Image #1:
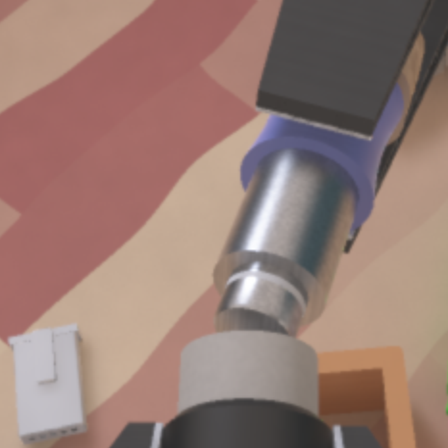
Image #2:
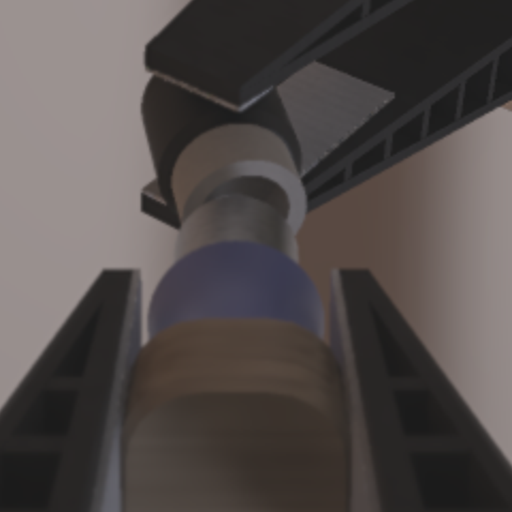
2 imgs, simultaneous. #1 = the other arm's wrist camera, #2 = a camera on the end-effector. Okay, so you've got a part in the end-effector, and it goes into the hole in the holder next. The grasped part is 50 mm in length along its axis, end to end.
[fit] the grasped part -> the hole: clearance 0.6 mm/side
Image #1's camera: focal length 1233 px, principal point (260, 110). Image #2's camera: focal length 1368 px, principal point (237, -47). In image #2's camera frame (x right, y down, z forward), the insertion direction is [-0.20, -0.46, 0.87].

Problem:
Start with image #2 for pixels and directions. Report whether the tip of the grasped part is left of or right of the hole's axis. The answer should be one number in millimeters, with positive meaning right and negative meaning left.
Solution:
-1.6

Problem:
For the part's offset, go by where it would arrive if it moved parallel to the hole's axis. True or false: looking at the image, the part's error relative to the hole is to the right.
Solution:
False

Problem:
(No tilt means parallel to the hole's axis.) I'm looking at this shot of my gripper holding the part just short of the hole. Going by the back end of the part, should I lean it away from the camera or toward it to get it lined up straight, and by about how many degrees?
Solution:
Away from the camera, 19.0°

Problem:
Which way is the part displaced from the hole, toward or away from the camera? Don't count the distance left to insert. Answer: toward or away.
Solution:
toward

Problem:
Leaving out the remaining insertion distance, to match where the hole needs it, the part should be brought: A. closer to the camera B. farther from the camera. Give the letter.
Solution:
B

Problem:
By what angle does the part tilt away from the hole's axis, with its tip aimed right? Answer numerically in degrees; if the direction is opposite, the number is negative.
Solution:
6.5
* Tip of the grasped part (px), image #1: (252, 334)
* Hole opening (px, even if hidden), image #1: (249, 358)
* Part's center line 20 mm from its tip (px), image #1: (300, 202)
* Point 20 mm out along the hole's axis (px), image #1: (252, 194)
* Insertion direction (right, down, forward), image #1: [-0.01, 0.83, -0.55]
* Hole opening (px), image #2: (244, 213)
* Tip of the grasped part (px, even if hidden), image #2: (235, 231)
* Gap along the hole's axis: 3.5 mm
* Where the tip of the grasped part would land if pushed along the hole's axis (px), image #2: (229, 212)
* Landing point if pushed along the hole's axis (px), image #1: (251, 364)
